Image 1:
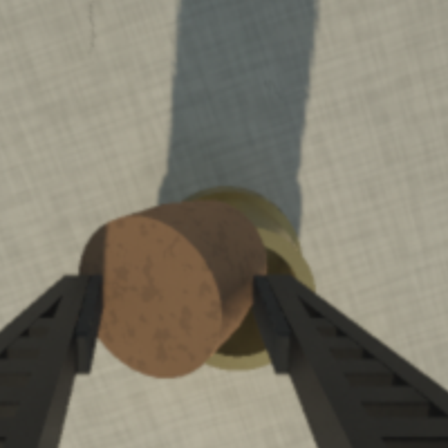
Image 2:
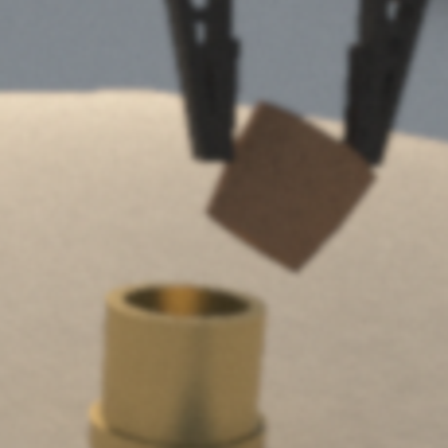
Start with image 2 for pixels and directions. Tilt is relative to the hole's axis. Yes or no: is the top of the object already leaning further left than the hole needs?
no
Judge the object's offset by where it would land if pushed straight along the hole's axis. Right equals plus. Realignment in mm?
-11.2 mm
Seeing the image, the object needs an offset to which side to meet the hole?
The left
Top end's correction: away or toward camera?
toward
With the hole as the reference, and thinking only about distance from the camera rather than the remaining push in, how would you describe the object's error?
Closer to the camera than the target
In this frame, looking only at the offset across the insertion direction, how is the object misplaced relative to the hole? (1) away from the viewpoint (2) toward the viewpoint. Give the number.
2
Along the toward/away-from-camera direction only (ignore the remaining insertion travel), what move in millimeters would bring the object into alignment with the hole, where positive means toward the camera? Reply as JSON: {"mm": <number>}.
{"mm": -10.7}
